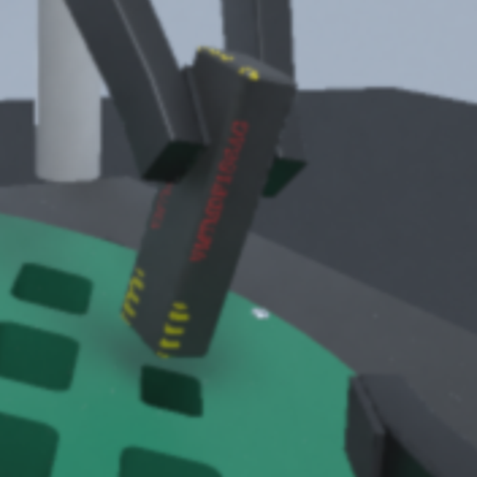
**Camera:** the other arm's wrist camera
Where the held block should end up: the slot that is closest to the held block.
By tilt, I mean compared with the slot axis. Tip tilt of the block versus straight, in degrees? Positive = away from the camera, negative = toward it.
+3°
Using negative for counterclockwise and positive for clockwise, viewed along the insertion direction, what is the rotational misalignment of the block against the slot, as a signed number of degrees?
-30°
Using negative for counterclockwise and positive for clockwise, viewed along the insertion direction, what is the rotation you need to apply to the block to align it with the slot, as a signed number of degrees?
+30°
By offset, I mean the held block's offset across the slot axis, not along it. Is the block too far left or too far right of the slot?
left
